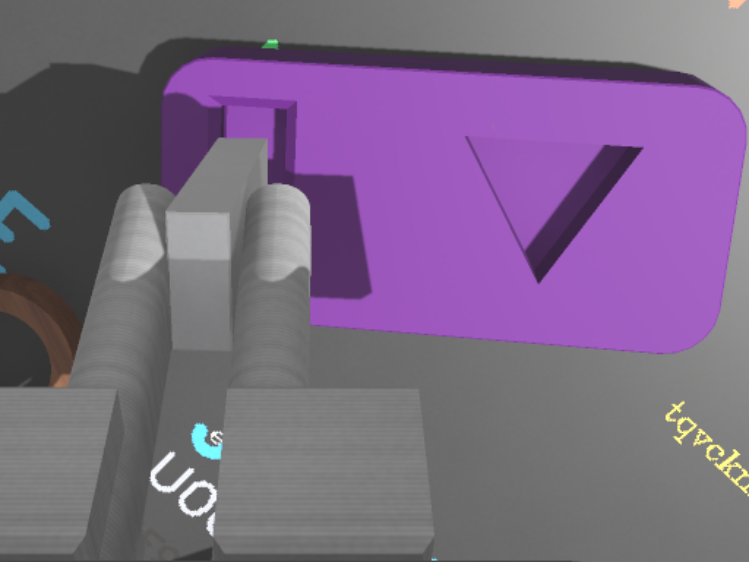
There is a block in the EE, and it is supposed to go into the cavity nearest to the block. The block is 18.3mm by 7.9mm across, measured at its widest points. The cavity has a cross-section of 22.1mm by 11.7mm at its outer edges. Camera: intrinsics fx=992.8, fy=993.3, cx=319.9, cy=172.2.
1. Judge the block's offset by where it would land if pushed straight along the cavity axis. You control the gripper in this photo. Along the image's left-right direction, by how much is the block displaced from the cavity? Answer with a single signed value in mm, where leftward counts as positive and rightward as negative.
-1.3 mm
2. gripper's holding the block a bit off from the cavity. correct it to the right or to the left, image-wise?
to the left
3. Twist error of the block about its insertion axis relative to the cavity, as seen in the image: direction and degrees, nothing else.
counterclockwise 2°
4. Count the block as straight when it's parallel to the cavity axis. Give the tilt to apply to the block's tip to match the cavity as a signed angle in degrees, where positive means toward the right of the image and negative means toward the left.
+3°
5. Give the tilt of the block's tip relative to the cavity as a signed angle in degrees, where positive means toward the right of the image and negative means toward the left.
-3°
